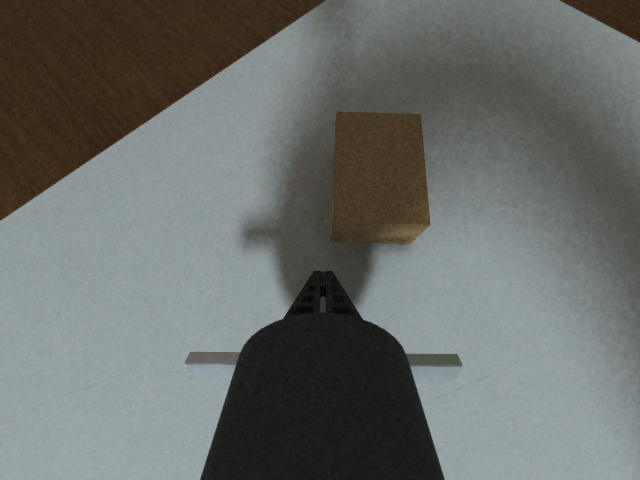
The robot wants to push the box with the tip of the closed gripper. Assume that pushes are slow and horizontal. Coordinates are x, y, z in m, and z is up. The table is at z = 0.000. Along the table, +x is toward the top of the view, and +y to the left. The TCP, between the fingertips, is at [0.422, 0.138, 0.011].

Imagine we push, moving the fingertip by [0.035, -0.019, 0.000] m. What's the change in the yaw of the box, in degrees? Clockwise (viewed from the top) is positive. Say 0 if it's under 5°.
0
